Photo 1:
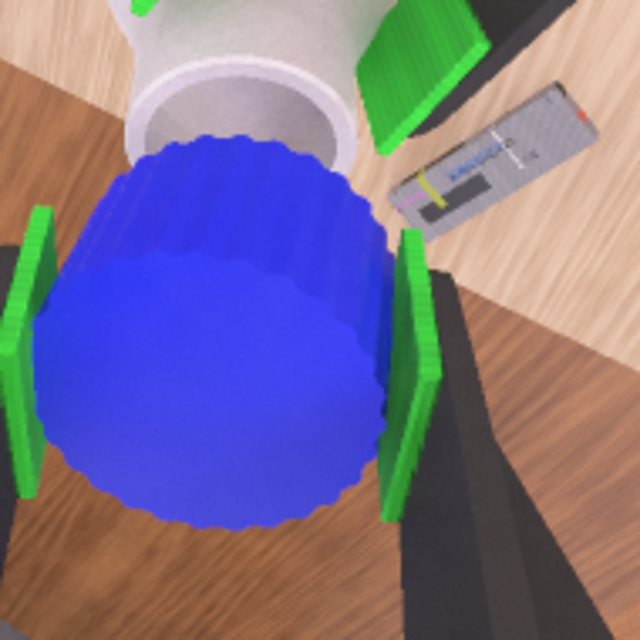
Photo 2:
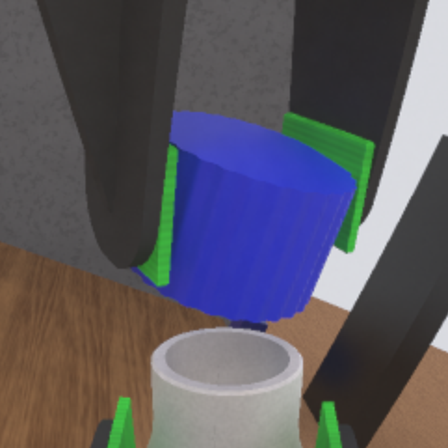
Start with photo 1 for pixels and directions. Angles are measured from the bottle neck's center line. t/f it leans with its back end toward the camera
true
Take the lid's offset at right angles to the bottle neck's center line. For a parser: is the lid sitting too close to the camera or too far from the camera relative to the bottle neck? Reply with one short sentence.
It is too far from the camera.
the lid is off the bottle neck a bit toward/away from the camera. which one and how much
away, 2.6 mm
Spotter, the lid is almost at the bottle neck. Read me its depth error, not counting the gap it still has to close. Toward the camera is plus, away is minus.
-2.6 mm
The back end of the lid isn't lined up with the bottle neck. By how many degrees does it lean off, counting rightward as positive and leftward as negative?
-8°
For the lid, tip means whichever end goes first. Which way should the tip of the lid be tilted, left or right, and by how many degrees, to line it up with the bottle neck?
Left, 8 degrees
